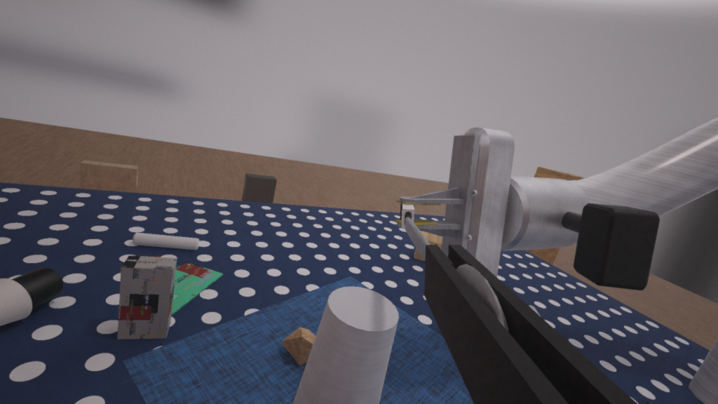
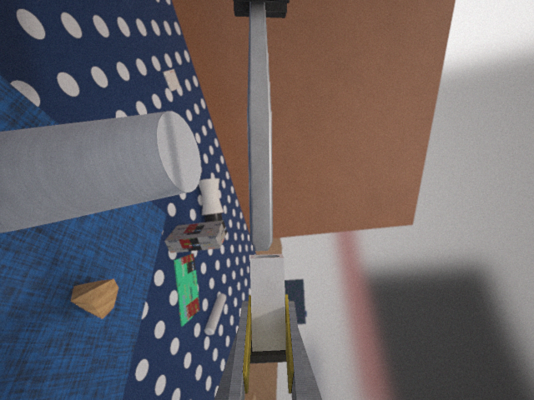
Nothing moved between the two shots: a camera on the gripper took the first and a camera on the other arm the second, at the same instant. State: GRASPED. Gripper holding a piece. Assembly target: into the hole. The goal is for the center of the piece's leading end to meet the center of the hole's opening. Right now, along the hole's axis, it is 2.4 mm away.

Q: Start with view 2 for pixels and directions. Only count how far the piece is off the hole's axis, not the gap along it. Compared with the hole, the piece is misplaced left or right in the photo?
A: Left

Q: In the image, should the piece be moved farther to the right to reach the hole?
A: Yes

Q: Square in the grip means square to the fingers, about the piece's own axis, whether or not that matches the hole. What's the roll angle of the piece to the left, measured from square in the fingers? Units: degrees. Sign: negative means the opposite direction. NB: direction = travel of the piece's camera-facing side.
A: 0

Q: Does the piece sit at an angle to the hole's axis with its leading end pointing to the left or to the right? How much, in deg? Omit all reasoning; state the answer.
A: 0°

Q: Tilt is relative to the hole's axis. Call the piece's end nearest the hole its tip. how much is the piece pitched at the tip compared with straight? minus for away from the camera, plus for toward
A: -7°

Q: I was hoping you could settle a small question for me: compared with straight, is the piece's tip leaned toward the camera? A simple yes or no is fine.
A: No

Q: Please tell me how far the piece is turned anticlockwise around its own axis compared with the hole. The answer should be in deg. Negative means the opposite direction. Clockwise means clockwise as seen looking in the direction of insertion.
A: 2
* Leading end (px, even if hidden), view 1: (406, 223)
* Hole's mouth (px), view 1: (408, 219)
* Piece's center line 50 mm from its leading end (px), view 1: (421, 244)
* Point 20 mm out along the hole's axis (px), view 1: (408, 226)
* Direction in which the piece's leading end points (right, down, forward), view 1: [0.00, -0.14, 0.99]
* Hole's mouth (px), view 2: (266, 256)
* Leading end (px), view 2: (261, 250)
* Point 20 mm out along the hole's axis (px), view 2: (265, 206)
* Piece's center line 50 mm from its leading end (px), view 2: (259, 122)
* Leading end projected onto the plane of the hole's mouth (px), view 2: (261, 256)
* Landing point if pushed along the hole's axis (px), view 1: (406, 222)

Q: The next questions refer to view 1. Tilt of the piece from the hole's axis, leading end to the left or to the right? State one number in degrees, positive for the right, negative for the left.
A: -7

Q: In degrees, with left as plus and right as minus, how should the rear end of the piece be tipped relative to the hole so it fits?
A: +7°
